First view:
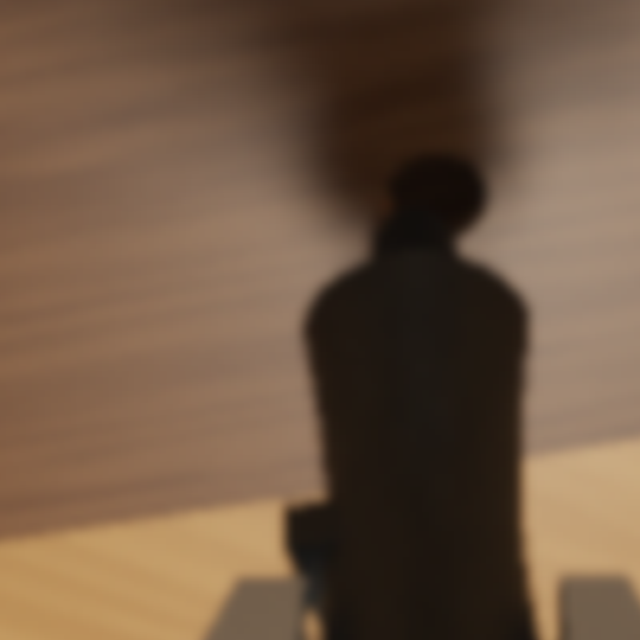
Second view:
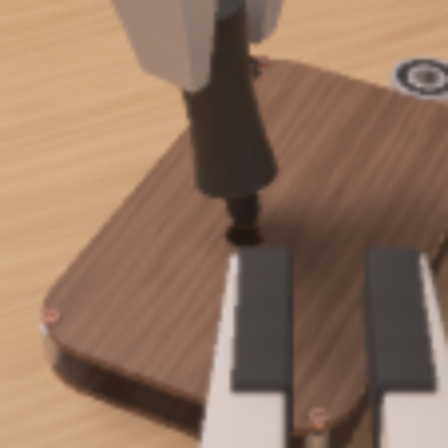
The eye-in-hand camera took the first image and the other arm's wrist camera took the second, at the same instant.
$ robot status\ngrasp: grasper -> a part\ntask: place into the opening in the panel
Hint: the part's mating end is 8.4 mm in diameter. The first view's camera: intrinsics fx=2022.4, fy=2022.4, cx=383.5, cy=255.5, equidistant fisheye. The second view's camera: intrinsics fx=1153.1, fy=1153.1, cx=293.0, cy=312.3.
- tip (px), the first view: (412, 229)
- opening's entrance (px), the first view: (437, 198)
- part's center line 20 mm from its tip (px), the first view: (419, 395)
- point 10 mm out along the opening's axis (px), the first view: (438, 256)
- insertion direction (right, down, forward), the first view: [0.01, -0.54, 0.84]
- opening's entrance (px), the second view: (244, 234)
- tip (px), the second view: (246, 217)
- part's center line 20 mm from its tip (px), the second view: (230, 147)
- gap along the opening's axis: 3.2 mm
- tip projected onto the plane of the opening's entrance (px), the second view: (245, 227)
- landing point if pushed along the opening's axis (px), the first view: (412, 211)
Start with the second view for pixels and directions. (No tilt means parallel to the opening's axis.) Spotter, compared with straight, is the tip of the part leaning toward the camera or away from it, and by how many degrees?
Toward the camera, 6°
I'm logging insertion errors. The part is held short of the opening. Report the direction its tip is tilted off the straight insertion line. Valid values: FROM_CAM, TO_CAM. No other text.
TO_CAM
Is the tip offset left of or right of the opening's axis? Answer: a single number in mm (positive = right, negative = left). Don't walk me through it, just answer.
0.2
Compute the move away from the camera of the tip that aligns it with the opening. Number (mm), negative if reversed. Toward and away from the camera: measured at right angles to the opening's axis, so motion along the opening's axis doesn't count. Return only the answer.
-2.7
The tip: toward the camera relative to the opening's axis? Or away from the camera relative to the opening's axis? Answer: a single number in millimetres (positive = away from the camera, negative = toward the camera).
2.7
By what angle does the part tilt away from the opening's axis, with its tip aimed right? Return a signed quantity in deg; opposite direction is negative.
12
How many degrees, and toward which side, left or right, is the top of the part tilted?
12 degrees, left
